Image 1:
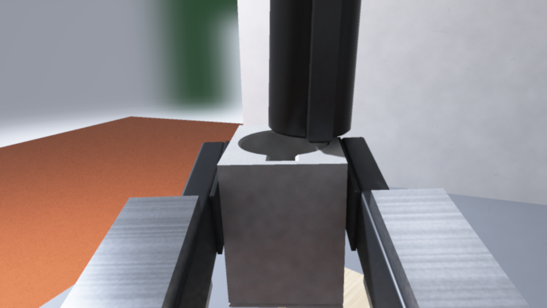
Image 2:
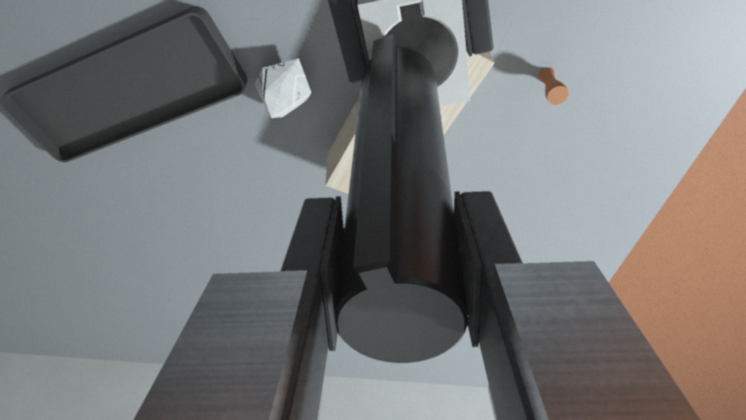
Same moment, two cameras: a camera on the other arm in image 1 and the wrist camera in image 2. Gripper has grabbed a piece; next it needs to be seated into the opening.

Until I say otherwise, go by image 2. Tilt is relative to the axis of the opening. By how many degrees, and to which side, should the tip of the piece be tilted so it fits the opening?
3° to the left
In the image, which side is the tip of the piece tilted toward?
Right
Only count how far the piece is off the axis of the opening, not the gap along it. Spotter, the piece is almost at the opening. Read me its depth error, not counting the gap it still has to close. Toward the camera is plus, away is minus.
-9 mm
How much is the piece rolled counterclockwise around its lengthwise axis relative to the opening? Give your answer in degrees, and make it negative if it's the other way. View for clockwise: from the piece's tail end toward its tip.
8
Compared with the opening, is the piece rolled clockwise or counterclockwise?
counterclockwise
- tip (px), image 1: [309, 128]
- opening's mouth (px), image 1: [283, 140]
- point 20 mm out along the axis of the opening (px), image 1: [282, 87]
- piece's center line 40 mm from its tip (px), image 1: [314, 21]
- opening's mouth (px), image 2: [417, 56]
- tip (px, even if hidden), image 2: [398, 82]
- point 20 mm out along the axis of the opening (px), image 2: [421, 76]
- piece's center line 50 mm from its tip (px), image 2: [399, 144]
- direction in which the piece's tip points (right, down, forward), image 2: [0.03, -0.64, 0.77]
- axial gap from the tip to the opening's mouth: 0.2 cm
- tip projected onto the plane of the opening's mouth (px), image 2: [398, 80]
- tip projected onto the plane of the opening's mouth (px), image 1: [309, 133]
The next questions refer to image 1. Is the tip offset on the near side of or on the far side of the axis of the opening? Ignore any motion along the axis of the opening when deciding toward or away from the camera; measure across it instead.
far side
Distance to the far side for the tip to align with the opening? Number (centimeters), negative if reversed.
-0.9
